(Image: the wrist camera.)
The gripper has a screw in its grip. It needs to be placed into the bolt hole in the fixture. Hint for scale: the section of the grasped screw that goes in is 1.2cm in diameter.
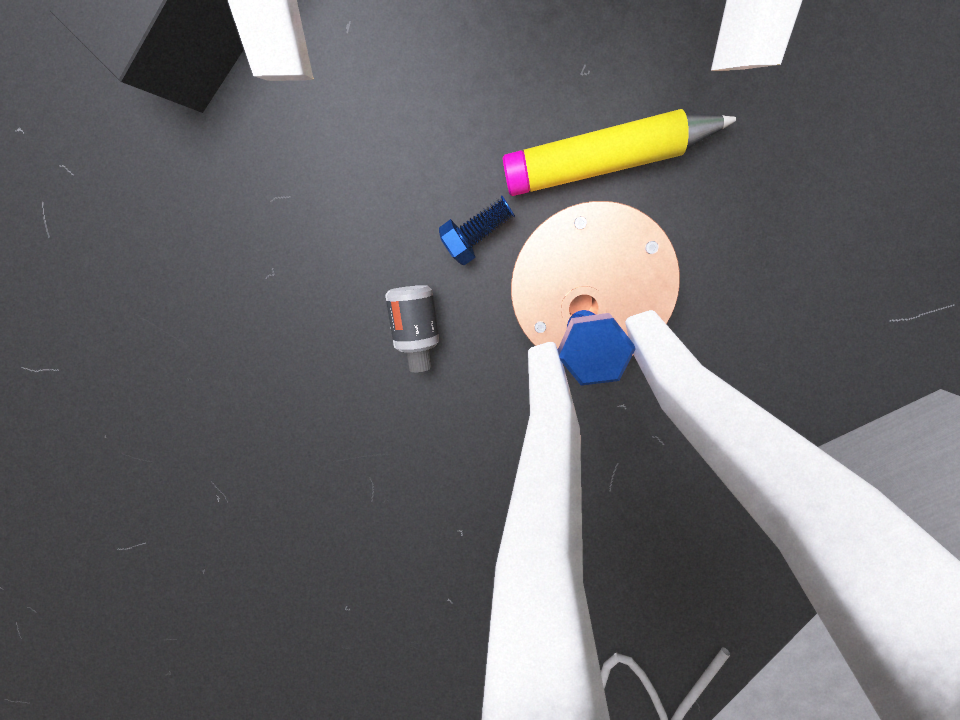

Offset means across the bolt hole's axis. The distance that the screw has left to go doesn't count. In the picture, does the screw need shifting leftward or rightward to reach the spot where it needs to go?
It needs shifting rightward.
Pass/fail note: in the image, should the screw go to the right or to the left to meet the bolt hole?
To the right
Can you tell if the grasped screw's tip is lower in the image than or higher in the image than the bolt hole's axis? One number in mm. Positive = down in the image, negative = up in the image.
0
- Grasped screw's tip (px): (583, 325)
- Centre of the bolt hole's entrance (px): (583, 308)
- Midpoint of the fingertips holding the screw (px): (593, 347)
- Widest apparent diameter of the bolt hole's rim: 30 px
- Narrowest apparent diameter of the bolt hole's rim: 28 px
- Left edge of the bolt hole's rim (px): (569, 308)
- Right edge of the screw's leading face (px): (599, 326)
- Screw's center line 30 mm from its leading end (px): (595, 349)
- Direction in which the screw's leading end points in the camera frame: [0.12, -0.31, 0.94]
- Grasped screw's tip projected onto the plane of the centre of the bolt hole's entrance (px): (573, 309)
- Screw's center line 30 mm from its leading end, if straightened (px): (596, 347)
